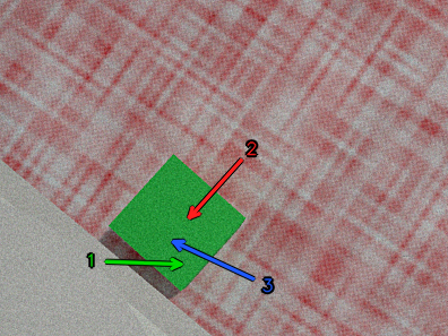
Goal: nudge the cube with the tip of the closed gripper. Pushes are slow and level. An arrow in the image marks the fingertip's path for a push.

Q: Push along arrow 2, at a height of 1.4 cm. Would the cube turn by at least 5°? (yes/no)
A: no
